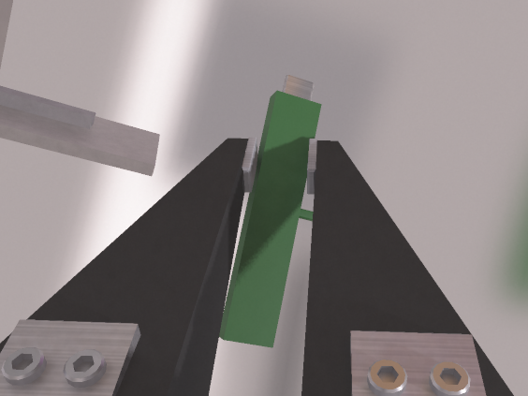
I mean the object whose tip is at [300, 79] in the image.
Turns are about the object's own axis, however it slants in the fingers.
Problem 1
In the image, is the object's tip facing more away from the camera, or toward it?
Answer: Away
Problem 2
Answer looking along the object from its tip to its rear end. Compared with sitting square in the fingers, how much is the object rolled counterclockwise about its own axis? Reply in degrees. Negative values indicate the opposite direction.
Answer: 21
